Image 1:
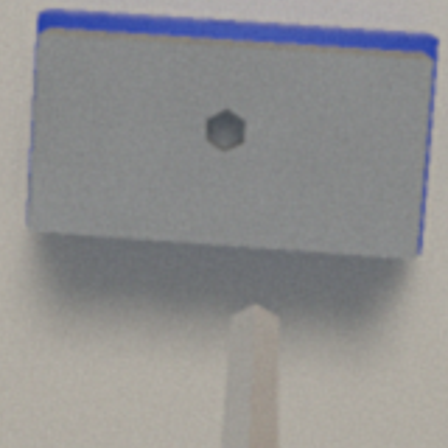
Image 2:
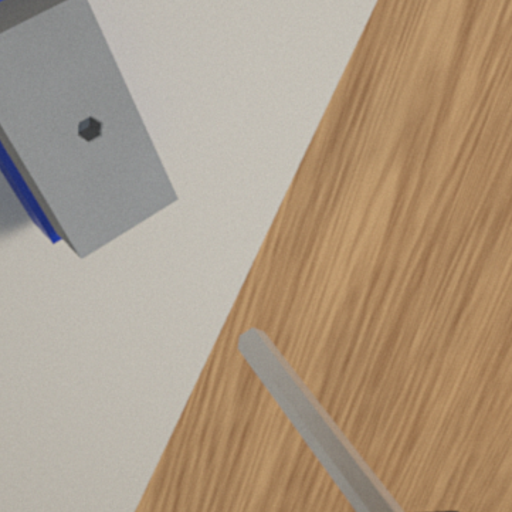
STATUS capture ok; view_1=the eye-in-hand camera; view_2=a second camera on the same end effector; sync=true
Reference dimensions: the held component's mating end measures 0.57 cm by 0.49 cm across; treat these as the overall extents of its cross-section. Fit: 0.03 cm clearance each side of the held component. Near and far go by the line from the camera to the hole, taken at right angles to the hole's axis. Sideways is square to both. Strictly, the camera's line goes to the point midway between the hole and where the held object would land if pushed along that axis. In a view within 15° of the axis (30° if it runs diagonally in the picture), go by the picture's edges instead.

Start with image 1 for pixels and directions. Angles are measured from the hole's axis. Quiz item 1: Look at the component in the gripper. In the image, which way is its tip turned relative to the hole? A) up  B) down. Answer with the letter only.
A
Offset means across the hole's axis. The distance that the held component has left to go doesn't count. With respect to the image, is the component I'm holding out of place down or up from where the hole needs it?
down
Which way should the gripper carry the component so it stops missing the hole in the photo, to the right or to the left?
It should carry it to the left.
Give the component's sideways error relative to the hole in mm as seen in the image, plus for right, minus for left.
+5 mm
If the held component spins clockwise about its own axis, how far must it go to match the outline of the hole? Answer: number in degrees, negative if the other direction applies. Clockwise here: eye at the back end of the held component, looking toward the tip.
+4
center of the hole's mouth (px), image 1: (225, 132)
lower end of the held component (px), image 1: (254, 328)
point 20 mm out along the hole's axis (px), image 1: (222, 149)
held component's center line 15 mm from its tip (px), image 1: (252, 386)
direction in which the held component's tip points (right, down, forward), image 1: [0.08, -0.25, 0.97]
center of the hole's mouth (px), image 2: (89, 129)
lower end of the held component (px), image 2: (250, 338)
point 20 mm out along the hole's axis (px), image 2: (126, 160)
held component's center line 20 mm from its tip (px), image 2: (300, 406)
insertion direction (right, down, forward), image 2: [-0.63, -0.48, 0.61]
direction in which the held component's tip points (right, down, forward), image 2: [-0.52, -0.55, 0.65]
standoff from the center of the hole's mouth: 84 mm
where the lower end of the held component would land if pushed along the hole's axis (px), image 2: (64, 167)
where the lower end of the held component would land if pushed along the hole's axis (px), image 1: (256, 197)
